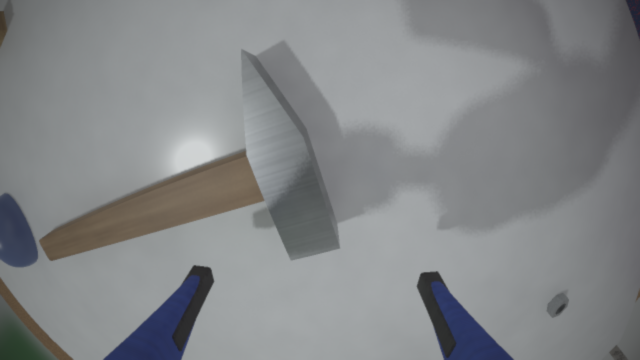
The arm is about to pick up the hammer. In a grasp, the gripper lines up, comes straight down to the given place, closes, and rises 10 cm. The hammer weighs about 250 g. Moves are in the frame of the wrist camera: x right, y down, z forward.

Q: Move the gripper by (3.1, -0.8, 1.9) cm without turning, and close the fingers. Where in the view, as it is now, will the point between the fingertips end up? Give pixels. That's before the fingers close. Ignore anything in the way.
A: (386, 247)

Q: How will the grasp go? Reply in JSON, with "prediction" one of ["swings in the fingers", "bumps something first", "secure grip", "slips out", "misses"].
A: {"prediction": "bumps something first"}
